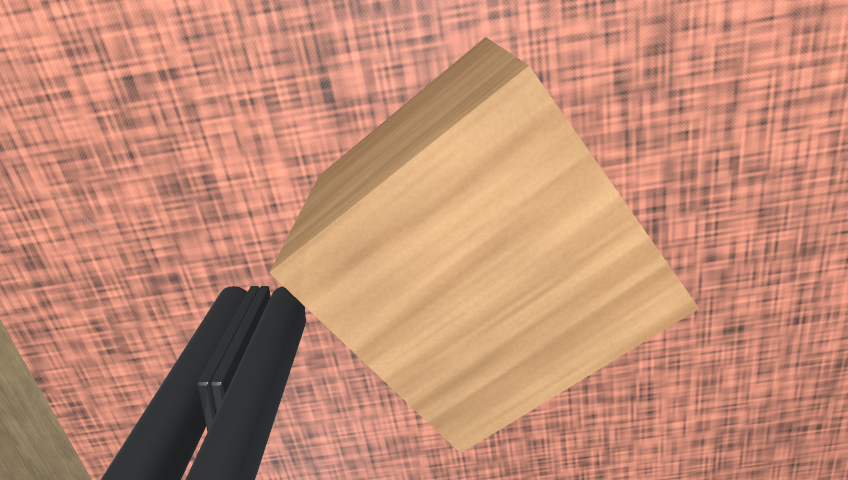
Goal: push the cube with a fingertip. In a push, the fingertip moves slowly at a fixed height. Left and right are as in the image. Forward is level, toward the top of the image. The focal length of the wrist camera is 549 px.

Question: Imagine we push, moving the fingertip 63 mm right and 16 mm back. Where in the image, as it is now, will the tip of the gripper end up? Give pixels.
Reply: (499, 357)

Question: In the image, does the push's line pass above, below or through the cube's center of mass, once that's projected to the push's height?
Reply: Below it

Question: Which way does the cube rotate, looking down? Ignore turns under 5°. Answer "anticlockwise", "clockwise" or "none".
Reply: anticlockwise

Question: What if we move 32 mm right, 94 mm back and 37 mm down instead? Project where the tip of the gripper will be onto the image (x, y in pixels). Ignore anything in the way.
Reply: (397, 461)

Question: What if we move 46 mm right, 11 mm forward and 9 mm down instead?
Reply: (436, 255)
